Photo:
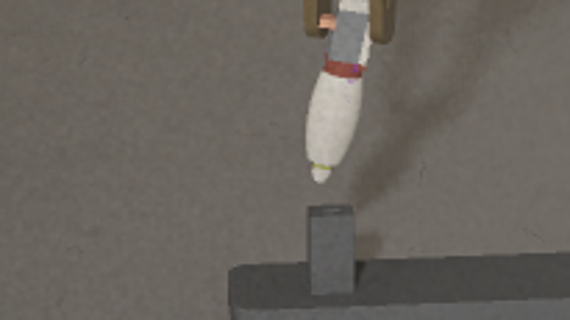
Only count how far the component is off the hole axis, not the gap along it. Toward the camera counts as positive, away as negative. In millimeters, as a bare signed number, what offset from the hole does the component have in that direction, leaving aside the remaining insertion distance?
-9.1
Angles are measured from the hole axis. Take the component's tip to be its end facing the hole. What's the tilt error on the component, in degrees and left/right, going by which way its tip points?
11° left
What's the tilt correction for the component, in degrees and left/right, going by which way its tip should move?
11° right
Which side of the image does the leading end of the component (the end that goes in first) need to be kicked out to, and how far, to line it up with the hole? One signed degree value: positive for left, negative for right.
-11°
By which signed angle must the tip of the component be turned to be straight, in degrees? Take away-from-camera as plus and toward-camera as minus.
-8°
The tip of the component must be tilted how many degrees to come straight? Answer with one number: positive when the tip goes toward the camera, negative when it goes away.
+8°
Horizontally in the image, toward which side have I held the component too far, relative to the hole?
The left.
